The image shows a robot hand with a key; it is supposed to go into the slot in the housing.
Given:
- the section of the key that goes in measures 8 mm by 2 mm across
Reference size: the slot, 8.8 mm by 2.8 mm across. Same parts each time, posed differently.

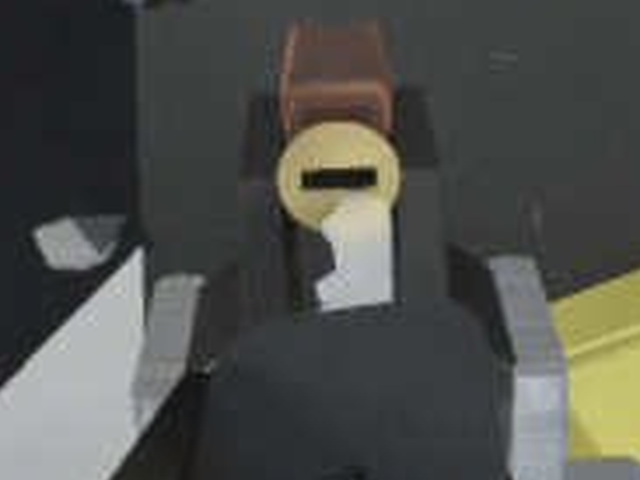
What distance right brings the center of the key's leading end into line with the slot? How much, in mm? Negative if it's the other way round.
-1.7

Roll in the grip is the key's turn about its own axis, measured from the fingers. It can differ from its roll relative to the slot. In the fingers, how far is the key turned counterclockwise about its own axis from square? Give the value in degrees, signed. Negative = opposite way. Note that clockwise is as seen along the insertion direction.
10.6

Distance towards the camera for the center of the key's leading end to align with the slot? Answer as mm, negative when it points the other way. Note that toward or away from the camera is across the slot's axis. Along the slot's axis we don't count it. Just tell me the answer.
2.3

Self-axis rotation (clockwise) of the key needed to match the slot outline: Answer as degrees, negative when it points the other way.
8.6

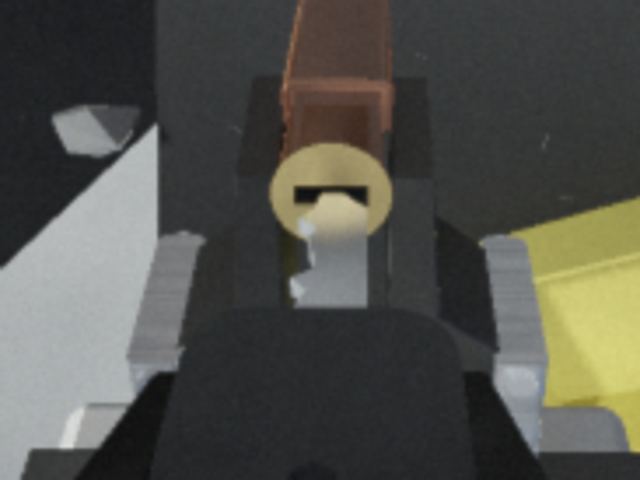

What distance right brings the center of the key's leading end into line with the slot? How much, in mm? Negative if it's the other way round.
-0.2

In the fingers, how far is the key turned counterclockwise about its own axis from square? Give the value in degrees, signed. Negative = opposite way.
-0.5

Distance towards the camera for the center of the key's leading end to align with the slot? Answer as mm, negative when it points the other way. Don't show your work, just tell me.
-0.3

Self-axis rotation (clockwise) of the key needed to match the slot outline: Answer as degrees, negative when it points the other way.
0.0

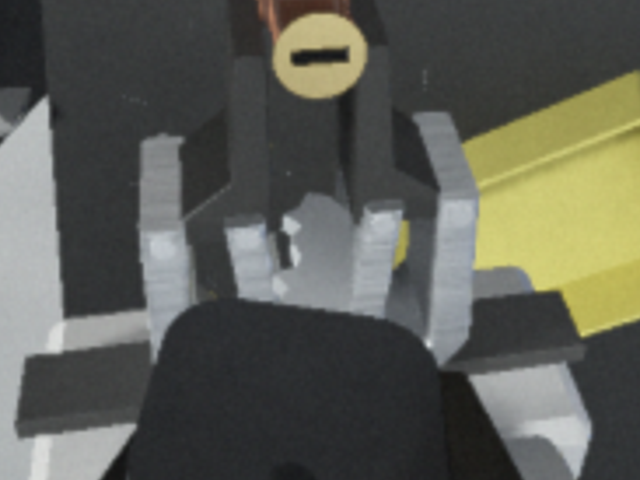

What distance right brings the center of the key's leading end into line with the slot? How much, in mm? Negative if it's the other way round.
5.2

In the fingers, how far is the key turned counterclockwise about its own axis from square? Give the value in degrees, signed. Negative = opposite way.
-9.7

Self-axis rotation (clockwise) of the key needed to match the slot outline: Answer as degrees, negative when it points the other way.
-9.7
